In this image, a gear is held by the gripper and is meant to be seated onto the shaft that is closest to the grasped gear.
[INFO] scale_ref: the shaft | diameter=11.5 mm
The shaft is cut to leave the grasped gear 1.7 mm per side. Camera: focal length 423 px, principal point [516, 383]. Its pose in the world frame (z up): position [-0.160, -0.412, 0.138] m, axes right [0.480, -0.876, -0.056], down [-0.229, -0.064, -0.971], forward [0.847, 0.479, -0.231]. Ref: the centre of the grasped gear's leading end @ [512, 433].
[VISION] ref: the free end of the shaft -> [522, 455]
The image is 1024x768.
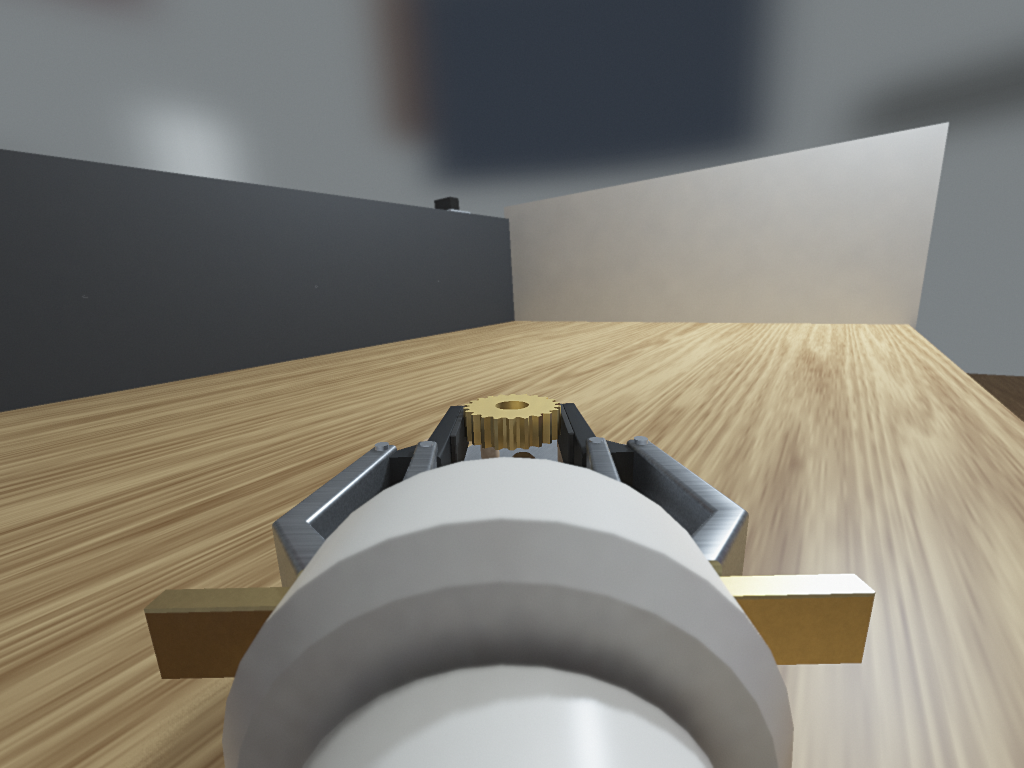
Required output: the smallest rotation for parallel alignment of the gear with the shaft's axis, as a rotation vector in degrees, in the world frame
[-1, -2, 0]
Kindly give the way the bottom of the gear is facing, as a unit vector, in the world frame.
[-0.04, 0.01, -1.00]
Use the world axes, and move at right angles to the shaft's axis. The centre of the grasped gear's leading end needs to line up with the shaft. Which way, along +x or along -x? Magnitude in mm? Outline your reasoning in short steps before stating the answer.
Move right ≈ 3.7 mm, along [0.50, -0.87, 0.00]
Move to the far side ≈ -1.1 mm, along [0.87, 0.50, 0.00]
x: 3.7 × 0.5 + -1.1 × 0.87 = 0.9 mm
Final answer: 0.9 mm +x
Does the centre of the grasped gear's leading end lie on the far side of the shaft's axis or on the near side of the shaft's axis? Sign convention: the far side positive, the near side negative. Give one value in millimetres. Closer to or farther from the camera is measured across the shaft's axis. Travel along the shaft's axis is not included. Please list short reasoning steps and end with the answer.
Bottom at [512, 433], shaft at [522, 455]
Gap along the axis ≈ 10.1 mm
Pushed straight on, it lands at [514, 454]
Its miss has a component of 1.0 px to the far side
Scale that way ≈ 0.88 px/mm
Offset = 1.0 / 0.88 = 1.1 mm
Final answer: 1.1
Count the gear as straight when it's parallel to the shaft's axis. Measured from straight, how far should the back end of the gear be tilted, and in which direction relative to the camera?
2°, toward the camera
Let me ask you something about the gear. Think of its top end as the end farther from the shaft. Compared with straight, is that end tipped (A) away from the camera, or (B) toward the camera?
A
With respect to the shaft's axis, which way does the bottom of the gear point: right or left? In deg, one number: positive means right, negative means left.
-2
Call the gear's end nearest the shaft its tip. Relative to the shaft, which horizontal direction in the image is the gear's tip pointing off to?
Left
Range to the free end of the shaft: 19.2 cm
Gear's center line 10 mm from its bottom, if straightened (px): [511, 411]
